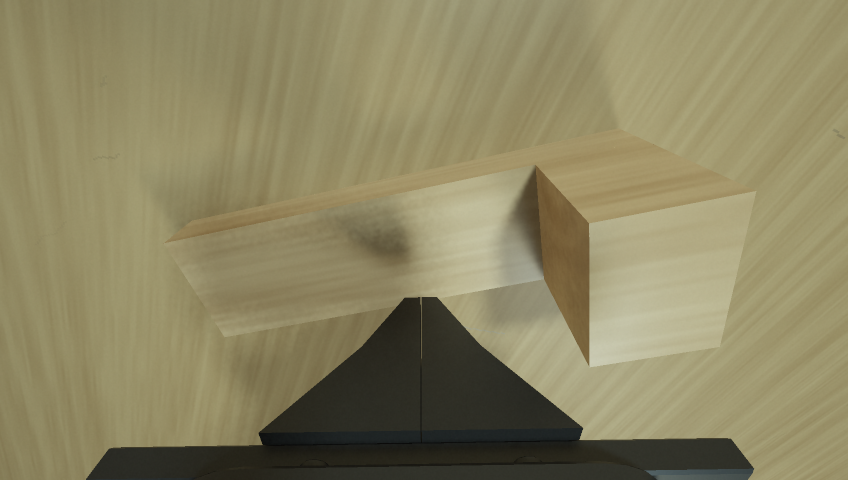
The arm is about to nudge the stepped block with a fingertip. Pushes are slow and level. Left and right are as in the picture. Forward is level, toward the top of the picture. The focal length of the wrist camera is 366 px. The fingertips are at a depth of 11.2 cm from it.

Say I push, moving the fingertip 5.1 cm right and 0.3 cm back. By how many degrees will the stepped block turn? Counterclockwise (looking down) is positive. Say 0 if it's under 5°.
0
